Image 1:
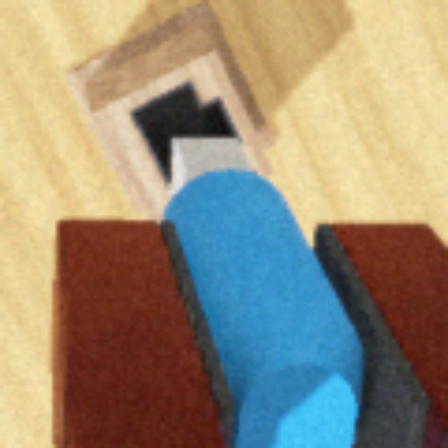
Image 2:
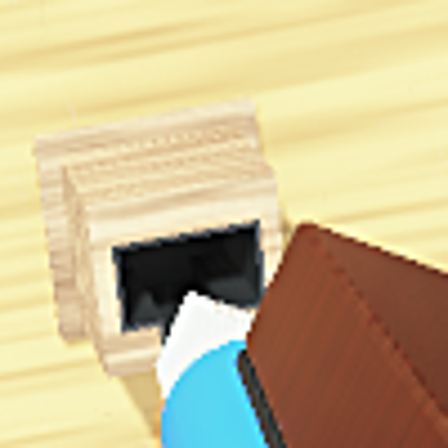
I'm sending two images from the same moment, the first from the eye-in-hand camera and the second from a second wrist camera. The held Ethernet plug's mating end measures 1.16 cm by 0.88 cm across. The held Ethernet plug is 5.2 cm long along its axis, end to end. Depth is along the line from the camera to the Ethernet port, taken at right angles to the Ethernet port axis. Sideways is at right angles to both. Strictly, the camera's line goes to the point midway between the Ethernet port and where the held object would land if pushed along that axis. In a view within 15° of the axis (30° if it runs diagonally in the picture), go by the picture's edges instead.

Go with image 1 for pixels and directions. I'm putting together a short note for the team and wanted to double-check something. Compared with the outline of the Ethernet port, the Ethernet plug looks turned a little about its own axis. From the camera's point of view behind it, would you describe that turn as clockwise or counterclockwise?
Clockwise

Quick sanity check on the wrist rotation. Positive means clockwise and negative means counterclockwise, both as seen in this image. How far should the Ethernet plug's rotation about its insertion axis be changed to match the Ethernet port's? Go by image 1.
-29°

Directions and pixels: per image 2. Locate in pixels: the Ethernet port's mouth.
x=190, y=276

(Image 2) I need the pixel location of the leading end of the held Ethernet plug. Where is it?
x=238, y=352

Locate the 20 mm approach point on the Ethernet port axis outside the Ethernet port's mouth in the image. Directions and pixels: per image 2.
x=241, y=357

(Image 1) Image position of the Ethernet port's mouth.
x=183, y=143

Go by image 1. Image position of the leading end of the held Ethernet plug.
x=201, y=189

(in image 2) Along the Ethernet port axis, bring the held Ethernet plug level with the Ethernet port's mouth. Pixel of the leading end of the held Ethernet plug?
x=190, y=276

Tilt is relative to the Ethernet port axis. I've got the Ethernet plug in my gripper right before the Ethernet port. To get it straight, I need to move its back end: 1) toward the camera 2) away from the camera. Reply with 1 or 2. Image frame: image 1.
1

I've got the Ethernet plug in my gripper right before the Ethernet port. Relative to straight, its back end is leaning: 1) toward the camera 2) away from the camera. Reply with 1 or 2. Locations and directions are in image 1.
2

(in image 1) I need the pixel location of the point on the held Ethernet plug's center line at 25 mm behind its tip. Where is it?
x=239, y=286

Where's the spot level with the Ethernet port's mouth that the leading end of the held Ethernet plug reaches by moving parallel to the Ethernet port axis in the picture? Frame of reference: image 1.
x=183, y=143

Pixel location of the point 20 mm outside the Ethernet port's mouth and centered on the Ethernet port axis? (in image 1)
x=202, y=193
